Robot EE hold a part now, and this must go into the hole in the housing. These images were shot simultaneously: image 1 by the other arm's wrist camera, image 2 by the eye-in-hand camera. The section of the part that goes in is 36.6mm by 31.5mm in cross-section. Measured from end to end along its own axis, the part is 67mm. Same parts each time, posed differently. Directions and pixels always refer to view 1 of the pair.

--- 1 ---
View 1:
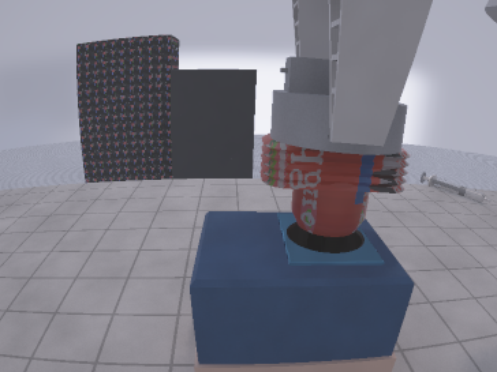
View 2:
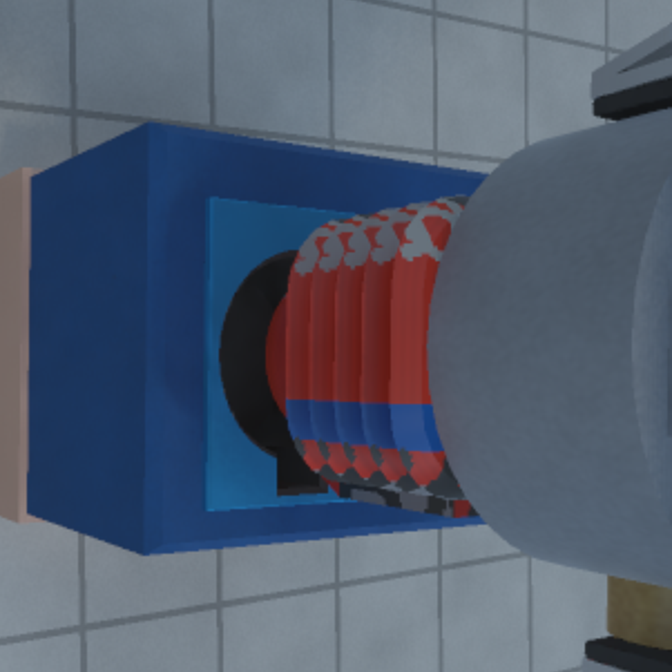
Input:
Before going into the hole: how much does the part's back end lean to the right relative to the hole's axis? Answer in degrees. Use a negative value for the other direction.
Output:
0
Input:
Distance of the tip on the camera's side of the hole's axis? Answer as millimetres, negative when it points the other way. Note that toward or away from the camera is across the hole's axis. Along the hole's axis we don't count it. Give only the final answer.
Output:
0
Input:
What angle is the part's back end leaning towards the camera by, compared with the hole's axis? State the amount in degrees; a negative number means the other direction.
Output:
0
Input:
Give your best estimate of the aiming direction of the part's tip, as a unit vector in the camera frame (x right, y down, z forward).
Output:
[-0.06, 0.88, 0.47]

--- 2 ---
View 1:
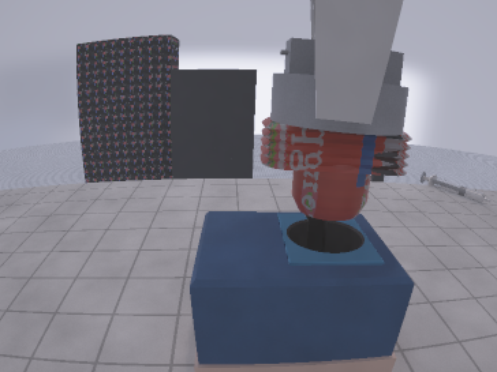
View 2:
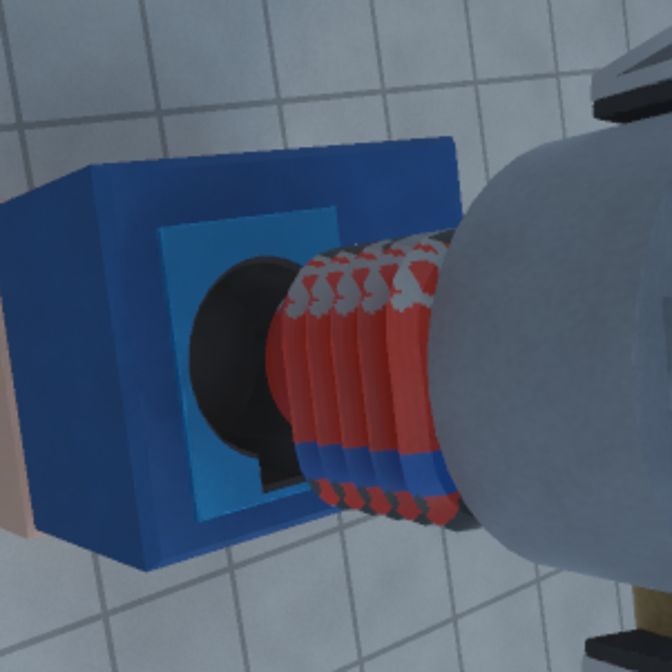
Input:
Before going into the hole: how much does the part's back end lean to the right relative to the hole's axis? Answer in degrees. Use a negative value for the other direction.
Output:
0
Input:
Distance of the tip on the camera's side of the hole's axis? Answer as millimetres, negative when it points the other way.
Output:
0
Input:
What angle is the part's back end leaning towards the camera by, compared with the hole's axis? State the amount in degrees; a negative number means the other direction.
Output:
0
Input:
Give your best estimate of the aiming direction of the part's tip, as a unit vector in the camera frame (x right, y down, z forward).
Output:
[-0.06, 0.88, 0.47]

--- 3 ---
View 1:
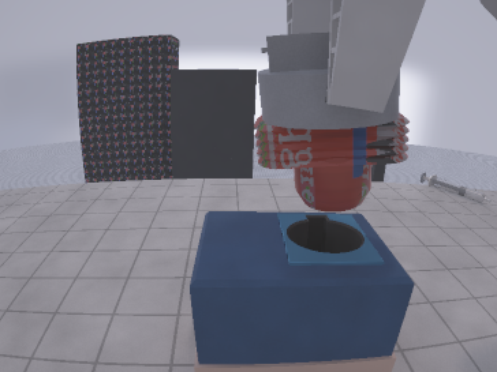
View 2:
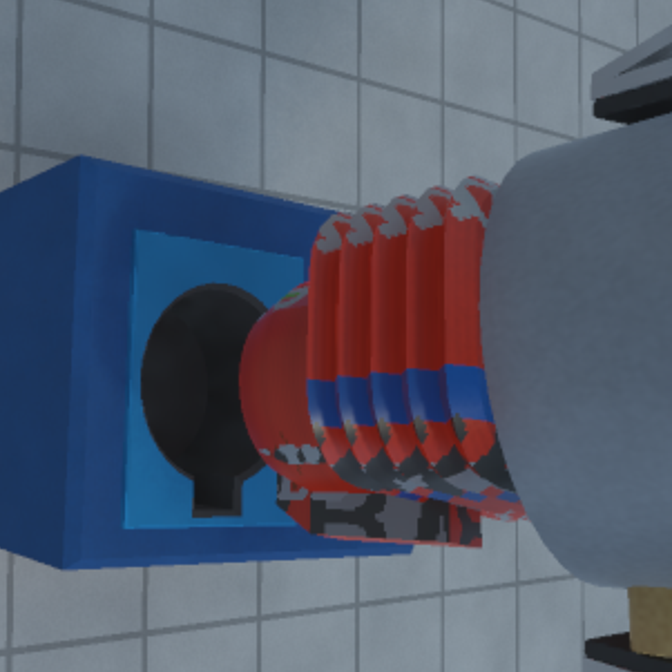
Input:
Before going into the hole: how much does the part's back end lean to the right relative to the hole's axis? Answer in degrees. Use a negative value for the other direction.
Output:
-7
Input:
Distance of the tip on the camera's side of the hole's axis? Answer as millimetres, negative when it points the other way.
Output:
-2
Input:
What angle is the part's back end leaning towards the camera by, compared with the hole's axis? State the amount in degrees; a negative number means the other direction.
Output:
8
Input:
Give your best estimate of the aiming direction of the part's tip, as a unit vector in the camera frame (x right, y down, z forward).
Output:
[0.08, 0.82, 0.56]

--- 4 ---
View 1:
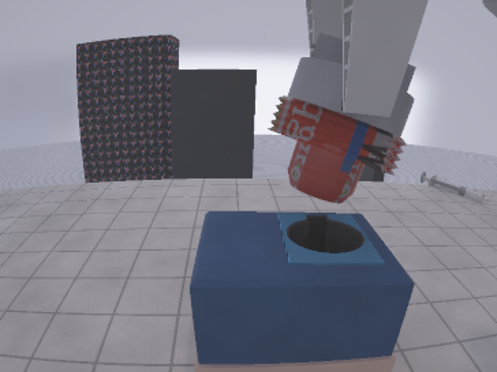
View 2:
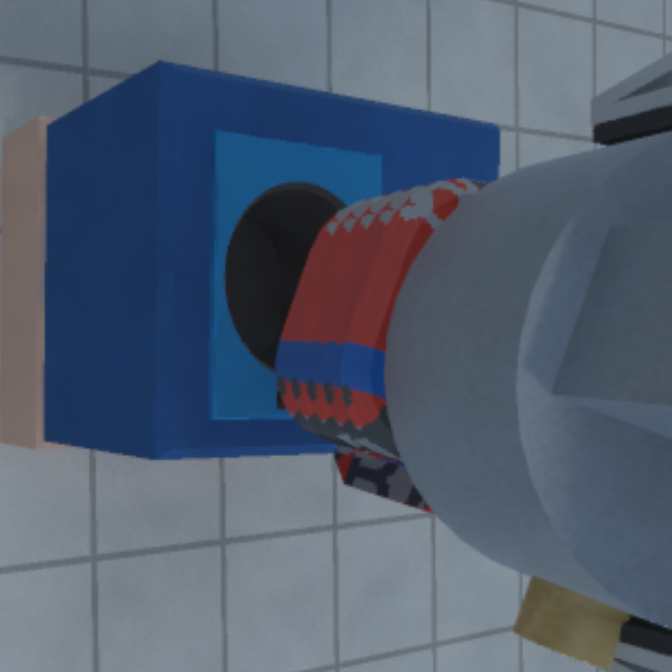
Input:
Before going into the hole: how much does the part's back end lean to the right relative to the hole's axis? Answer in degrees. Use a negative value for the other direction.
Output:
14
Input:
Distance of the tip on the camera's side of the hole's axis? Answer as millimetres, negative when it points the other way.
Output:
-13
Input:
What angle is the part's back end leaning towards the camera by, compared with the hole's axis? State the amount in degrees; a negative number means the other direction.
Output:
-7
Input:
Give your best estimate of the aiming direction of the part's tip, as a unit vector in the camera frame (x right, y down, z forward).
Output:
[-0.31, 0.87, 0.37]

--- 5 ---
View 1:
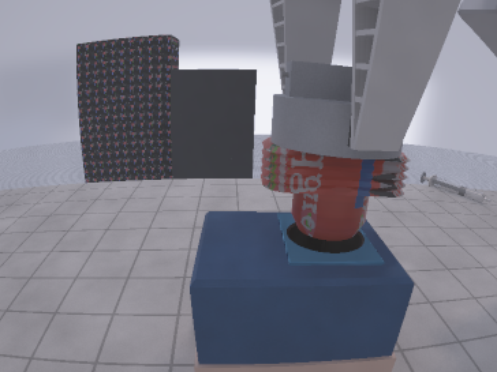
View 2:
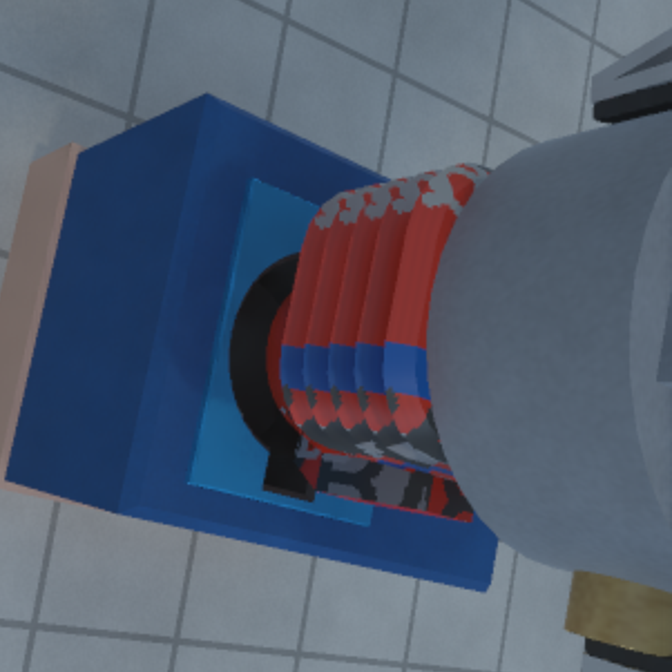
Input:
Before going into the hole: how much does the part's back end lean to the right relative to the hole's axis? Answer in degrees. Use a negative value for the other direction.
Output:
0
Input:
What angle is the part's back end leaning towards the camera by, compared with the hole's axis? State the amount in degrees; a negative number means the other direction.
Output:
0
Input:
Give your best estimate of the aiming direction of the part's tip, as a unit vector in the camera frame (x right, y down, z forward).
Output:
[-0.06, 0.88, 0.47]
